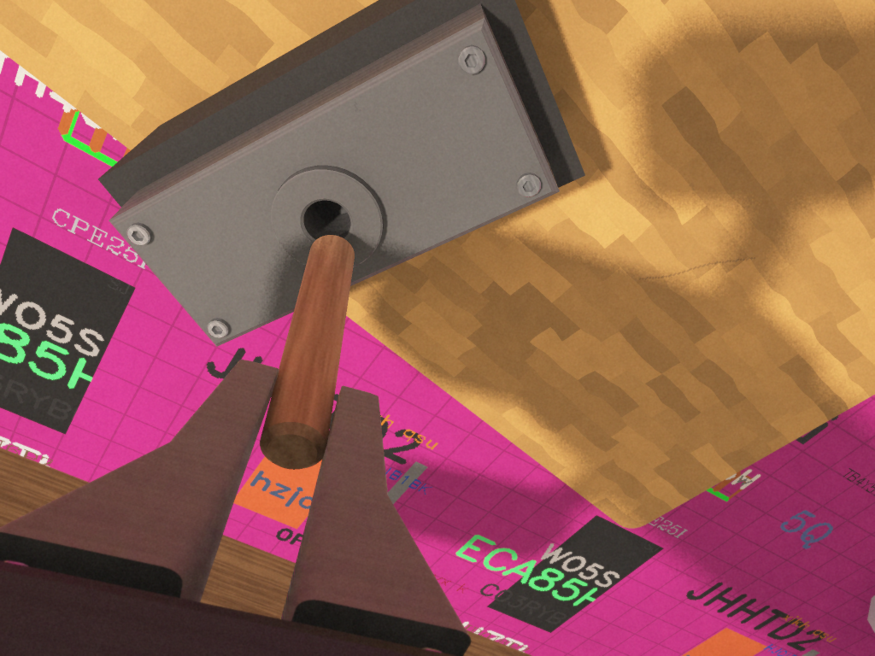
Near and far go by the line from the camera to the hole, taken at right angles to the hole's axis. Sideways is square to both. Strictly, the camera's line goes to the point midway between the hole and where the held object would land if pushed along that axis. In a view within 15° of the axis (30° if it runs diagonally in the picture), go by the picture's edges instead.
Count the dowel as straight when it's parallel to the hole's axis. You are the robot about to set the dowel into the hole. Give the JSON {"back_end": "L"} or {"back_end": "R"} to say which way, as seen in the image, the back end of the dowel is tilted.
{"back_end": "R"}
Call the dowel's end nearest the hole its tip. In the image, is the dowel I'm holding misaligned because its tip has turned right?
No
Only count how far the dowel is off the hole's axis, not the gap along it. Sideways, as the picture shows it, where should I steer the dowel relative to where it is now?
Further left
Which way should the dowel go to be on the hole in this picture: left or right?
left
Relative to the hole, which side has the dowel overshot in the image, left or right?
Right
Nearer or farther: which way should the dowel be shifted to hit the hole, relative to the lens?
Nearer
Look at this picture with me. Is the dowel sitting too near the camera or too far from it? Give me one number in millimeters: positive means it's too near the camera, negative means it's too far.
-4.3 mm
